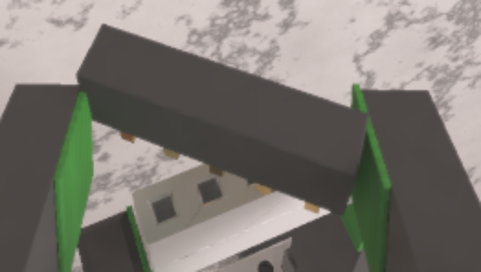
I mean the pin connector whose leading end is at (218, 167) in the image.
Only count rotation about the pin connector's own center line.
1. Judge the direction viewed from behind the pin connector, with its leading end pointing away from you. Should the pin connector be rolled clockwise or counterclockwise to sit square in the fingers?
counterclockwise
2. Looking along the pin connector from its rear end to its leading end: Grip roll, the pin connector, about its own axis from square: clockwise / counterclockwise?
clockwise
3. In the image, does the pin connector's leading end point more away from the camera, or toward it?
away
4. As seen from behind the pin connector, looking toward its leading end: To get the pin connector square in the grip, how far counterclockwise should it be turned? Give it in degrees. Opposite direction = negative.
19
